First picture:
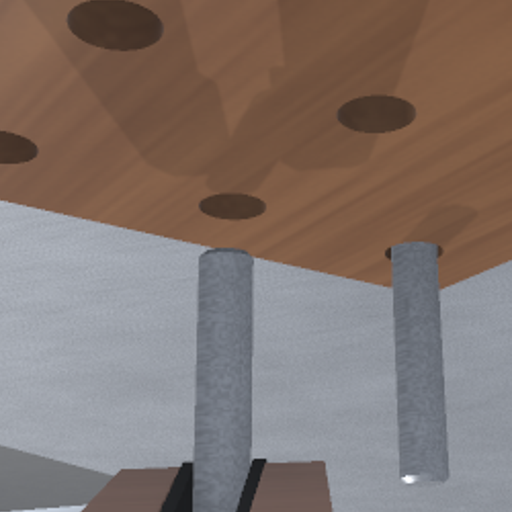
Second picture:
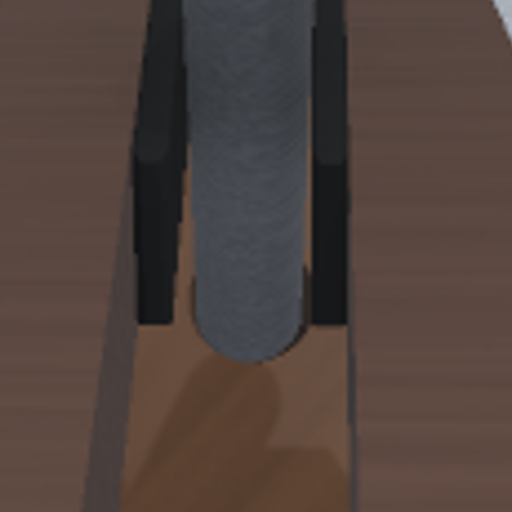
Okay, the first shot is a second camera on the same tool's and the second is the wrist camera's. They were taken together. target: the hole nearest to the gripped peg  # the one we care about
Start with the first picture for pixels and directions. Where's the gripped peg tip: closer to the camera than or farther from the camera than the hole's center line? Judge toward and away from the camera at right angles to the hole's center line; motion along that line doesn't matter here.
closer

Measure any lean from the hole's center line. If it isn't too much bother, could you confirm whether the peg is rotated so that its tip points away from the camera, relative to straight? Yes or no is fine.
No
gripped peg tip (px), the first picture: (226, 252)
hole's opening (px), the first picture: (232, 206)
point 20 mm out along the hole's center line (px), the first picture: (229, 357)
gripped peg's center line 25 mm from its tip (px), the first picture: (222, 460)
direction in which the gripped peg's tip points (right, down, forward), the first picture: [-0.02, -0.97, 0.26]
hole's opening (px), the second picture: (252, 299)
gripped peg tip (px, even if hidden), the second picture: (248, 317)
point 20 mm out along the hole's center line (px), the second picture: (245, 199)
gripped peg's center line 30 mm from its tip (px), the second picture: (248, 87)
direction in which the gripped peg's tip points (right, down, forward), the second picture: [0.00, 0.59, 0.81]
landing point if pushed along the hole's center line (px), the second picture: (251, 350)
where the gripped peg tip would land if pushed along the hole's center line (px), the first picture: (227, 195)

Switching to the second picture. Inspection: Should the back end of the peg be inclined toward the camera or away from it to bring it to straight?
The back end should be inclined 7° toward the camera.

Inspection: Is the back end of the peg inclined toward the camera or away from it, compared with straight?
The back end is inclined 7° away from the camera.
